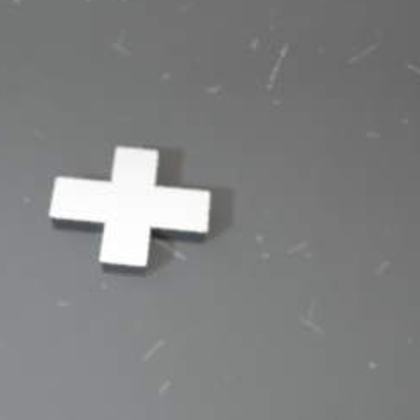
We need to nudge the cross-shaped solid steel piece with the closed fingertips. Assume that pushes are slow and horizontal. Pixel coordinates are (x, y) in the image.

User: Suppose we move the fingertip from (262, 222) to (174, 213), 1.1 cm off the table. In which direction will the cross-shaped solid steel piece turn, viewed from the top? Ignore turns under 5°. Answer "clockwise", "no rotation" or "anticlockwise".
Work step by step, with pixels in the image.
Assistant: In the image, it goes mostly left.
The center of mass is at (130, 211).
The push's line passes through the center of mass.
Pushing left, through the center of mass, slides it with almost no turn.
Answer: no rotation
